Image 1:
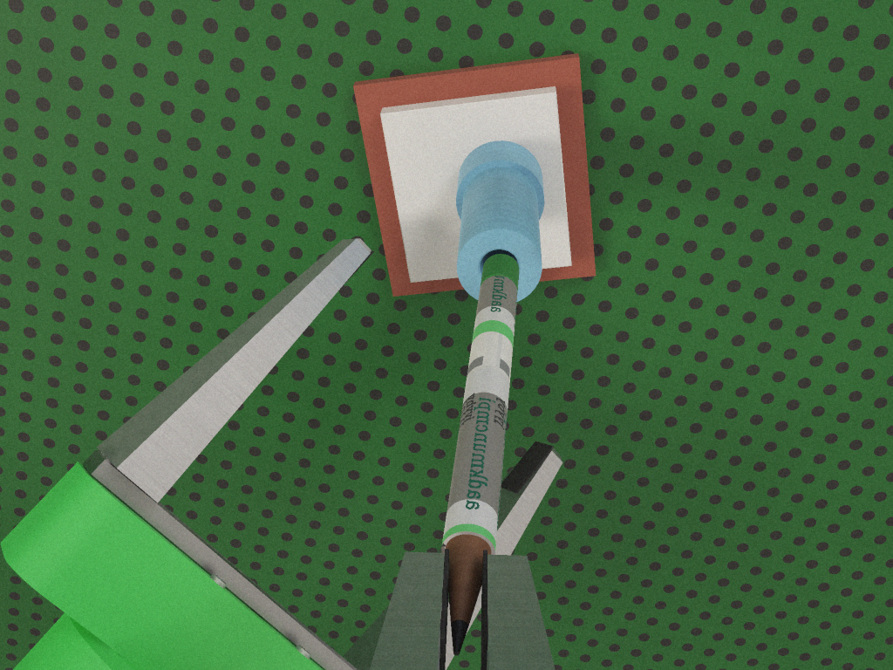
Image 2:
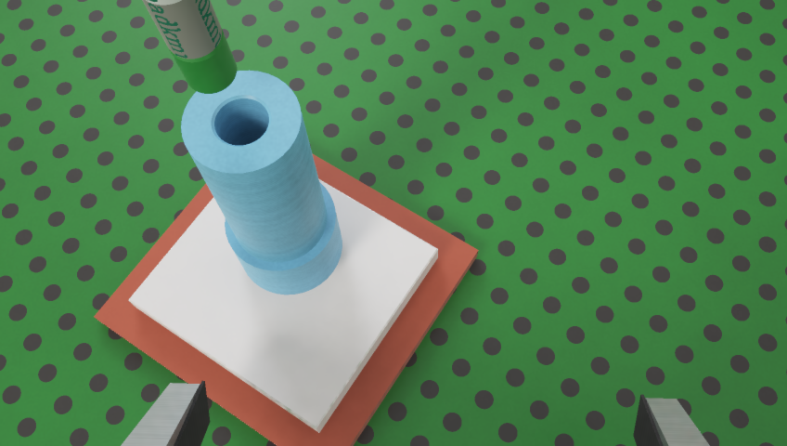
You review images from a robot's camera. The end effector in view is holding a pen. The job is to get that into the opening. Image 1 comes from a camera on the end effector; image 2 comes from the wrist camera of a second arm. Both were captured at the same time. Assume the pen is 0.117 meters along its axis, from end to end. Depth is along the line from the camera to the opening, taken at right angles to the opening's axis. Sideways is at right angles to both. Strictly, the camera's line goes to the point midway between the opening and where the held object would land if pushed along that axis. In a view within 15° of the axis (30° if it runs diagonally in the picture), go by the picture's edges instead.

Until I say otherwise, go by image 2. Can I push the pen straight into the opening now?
Not yet. Swing the pen's back end 3° to the far side, pivoting on its leading end. Shift the pen 0.0016 m right and 0.0044 m to the near side. Then push it straight in.
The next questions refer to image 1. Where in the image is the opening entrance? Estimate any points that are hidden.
(499, 268)
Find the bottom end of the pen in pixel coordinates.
(501, 268)
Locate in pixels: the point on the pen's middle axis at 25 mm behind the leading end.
(495, 322)
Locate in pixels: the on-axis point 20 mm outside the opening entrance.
(498, 305)
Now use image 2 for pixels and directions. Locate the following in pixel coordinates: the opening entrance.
(241, 120)
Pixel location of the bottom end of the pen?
(212, 74)
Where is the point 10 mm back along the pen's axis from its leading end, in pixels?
(196, 40)
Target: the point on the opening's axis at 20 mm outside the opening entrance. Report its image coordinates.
(214, 52)
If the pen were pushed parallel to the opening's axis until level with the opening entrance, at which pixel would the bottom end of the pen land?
(225, 104)
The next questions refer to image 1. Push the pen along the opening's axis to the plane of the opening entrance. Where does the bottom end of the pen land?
(501, 251)
